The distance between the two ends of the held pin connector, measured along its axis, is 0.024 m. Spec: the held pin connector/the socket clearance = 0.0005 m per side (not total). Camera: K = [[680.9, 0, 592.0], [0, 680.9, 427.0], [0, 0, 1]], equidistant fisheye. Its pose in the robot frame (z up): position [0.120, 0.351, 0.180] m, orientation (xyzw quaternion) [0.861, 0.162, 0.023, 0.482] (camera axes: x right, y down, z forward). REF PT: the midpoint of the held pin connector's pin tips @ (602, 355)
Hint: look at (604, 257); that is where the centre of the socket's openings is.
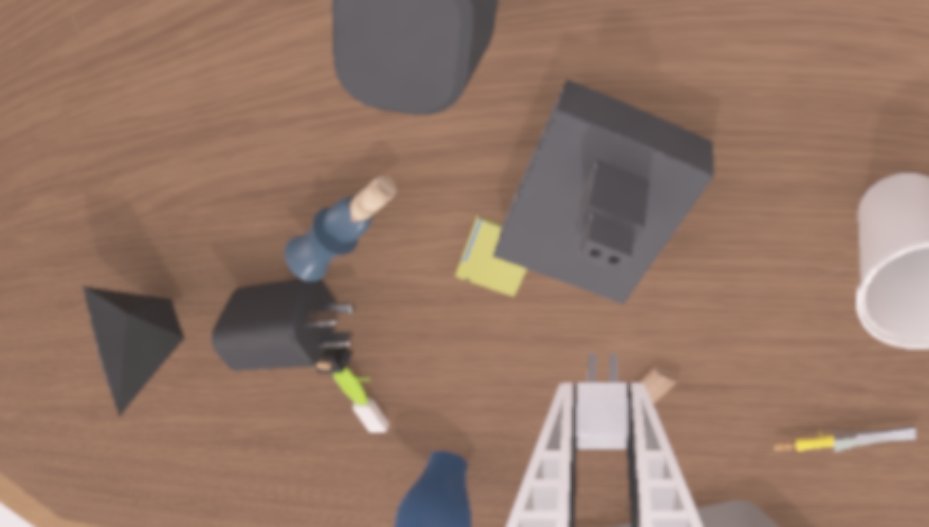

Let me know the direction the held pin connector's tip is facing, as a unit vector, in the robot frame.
[-0.10, -0.02, -1.00]
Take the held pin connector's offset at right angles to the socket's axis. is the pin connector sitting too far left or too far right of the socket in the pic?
too far right
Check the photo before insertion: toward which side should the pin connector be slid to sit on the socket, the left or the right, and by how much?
The left, 3.1 mm
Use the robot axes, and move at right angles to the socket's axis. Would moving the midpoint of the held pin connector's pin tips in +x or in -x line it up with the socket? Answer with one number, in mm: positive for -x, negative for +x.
4.7
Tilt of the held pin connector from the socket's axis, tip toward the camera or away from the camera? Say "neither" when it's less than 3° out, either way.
neither
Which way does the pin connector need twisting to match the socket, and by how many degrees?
Clockwise, 23°
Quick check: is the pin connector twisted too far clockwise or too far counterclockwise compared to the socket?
counterclockwise
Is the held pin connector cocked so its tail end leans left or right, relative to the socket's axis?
Right
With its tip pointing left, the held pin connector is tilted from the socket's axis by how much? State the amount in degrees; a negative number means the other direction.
6
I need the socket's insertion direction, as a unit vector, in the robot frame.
[0.00, 0.00, -1.00]
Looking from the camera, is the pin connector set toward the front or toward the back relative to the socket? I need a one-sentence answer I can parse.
It is set toward the back.
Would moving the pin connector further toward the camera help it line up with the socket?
Yes
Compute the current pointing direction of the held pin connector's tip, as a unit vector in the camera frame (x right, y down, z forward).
[0.02, -0.85, 0.53]
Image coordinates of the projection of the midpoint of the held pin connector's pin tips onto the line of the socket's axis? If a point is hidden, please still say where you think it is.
(592, 334)
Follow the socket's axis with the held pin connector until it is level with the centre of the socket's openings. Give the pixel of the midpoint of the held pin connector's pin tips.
(613, 279)
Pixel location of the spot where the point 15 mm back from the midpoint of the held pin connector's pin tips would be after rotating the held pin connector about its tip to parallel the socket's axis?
(595, 406)
